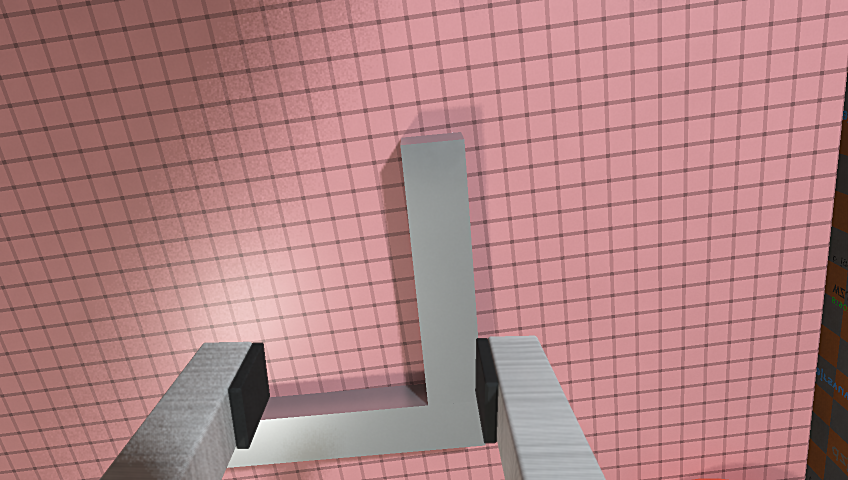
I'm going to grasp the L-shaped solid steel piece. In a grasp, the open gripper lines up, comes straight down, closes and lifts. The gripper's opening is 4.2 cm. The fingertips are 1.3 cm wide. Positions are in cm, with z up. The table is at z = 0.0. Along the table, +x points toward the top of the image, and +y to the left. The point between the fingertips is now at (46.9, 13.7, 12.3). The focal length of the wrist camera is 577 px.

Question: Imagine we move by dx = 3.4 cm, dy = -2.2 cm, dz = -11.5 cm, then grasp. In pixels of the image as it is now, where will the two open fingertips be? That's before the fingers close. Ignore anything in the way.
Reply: (393, 119) and (506, 117)

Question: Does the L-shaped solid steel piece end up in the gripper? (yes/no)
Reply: no

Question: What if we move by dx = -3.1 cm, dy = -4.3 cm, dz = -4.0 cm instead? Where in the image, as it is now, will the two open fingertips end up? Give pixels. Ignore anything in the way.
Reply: (462, 384) and (609, 381)

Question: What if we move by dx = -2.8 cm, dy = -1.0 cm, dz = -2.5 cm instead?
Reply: (339, 409) and (501, 406)

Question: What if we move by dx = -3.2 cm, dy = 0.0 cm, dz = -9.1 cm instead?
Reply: (334, 310) and (448, 308)

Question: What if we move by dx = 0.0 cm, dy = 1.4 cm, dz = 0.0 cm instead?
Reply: (196, 369) and (404, 365)

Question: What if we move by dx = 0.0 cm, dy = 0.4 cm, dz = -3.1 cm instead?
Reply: (281, 301) and (447, 298)

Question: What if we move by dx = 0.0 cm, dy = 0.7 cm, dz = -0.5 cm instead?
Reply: (240, 356) and (441, 352)
